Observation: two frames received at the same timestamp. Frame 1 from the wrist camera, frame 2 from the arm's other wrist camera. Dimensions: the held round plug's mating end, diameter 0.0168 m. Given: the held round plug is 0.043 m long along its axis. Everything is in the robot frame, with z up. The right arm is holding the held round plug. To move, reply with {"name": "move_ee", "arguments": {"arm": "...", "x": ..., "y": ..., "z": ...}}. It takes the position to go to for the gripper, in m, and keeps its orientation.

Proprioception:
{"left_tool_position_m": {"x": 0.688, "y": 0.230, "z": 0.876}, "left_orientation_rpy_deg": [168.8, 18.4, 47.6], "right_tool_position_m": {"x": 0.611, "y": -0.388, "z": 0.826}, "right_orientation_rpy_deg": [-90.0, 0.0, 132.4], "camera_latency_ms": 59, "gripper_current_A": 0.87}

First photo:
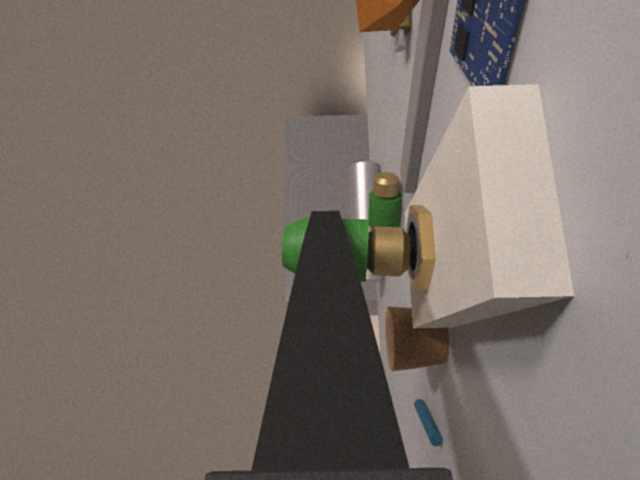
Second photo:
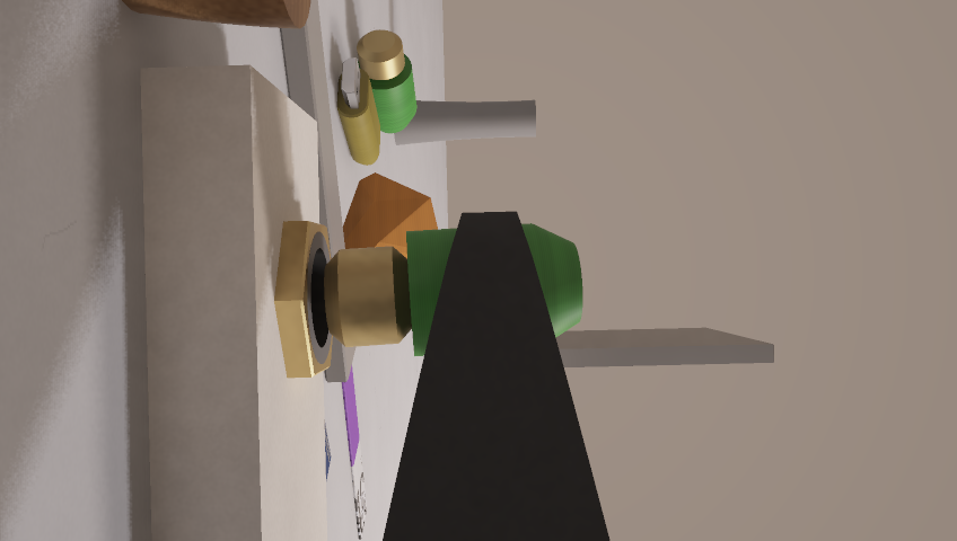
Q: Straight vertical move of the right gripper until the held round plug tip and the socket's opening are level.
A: {"name": "move_ee", "arguments": {"arm": "right", "x": 0.611, "y": -0.388, "z": 0.824}}
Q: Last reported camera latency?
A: 59 ms
